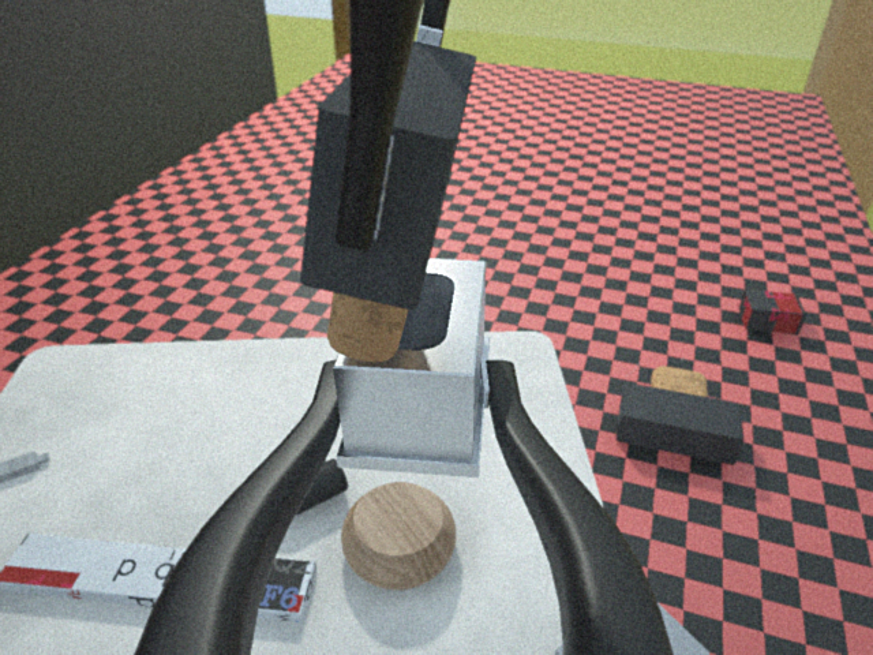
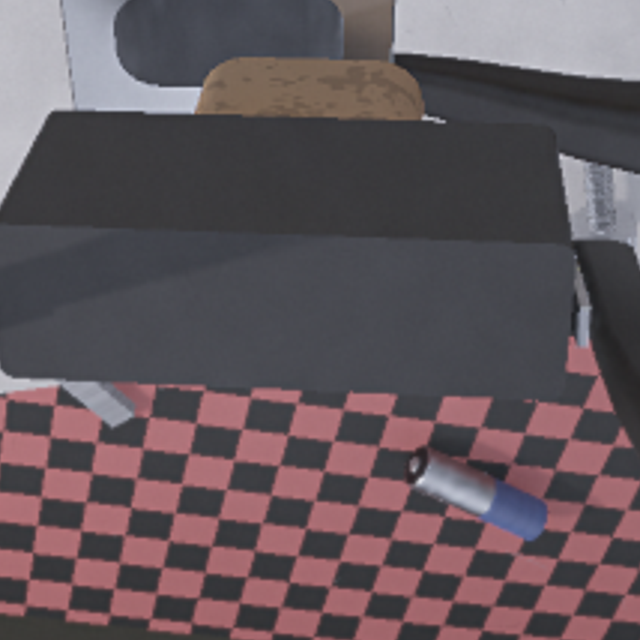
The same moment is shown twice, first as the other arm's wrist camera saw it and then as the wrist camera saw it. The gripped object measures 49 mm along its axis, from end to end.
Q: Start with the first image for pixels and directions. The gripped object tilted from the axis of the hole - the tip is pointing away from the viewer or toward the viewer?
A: Toward
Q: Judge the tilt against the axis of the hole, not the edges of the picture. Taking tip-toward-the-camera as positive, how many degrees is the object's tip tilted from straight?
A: 3 degrees
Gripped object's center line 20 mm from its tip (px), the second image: x=300, y=178
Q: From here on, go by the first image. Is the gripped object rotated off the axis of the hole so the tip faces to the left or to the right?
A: Left
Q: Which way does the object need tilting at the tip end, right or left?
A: Right
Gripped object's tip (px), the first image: x=370, y=321
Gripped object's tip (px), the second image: x=312, y=105
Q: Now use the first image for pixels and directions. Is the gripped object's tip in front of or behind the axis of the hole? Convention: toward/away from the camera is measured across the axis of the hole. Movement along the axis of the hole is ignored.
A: In front
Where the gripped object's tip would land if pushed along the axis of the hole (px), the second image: x=312, y=89
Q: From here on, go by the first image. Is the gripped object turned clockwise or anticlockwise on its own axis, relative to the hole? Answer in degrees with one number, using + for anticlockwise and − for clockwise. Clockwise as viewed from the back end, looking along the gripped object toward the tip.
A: 0
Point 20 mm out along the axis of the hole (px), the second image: x=225, y=137
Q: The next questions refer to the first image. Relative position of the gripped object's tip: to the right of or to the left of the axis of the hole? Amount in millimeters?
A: 10 mm left
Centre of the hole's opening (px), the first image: x=417, y=308
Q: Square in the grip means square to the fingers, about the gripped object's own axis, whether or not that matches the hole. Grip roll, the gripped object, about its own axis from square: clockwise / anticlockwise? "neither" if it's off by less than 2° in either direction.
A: neither
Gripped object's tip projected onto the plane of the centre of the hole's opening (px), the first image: x=371, y=335
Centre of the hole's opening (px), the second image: x=229, y=39
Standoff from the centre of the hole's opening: 3 mm
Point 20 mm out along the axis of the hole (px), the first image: x=413, y=225
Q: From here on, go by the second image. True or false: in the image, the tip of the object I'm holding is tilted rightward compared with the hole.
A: True
